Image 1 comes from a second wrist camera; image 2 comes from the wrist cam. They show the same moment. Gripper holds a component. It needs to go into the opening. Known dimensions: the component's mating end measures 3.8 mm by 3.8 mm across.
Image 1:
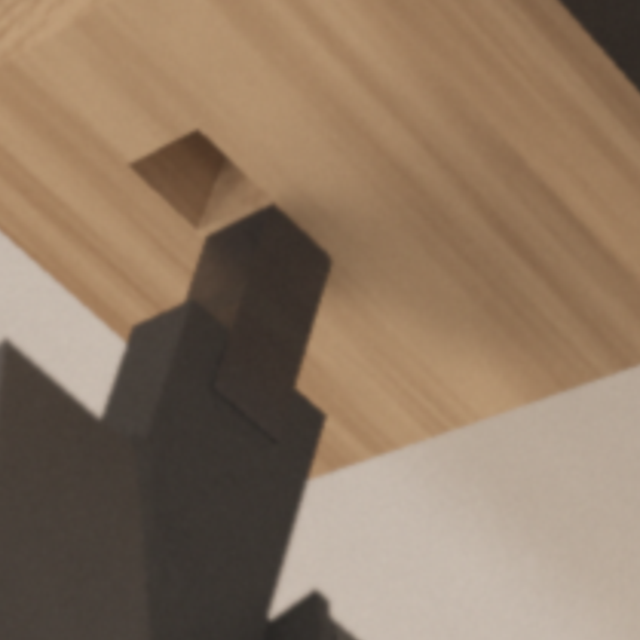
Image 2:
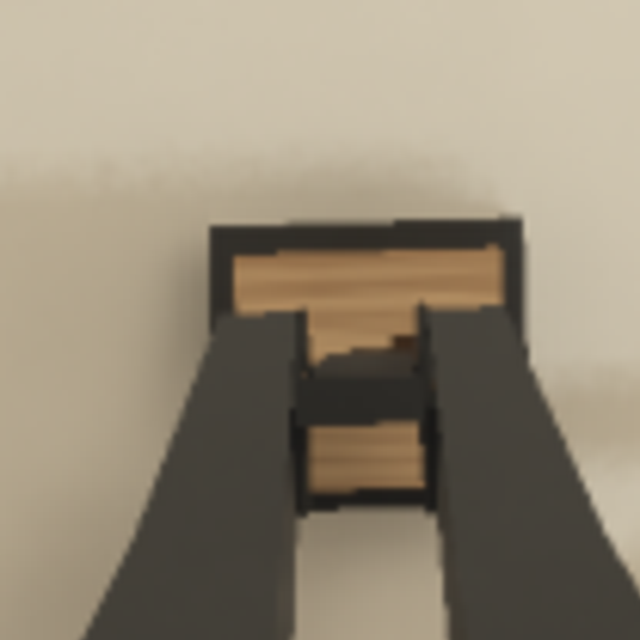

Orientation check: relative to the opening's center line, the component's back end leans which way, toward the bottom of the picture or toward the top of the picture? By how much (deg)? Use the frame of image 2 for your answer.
Down, 1°

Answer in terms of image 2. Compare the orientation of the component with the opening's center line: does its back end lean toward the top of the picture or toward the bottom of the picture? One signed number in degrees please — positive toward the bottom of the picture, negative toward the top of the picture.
1

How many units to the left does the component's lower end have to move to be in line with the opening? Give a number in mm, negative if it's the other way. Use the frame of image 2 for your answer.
-4

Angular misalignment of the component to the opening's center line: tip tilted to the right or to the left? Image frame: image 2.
Right

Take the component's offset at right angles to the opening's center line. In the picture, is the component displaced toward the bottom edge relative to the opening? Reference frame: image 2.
Yes

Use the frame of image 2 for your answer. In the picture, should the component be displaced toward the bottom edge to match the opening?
No
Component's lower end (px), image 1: [271, 241]
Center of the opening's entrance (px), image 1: [197, 180]
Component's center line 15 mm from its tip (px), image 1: [179, 532]
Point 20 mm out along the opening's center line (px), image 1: [43, 570]
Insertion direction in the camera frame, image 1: [0.29, -0.82, 0.50]
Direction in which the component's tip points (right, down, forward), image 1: [0.26, -0.83, 0.49]
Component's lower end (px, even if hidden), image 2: [372, 365]
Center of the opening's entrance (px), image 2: [413, 357]
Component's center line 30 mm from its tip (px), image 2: [363, 391]
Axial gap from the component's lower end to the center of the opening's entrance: 0 mm
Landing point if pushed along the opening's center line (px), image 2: [372, 365]
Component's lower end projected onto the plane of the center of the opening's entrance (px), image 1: [273, 237]

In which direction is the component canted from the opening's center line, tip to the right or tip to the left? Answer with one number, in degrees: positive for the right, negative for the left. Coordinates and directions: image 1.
-2

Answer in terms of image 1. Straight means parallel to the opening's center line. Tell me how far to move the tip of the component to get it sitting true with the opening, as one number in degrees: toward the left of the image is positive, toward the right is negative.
-2°
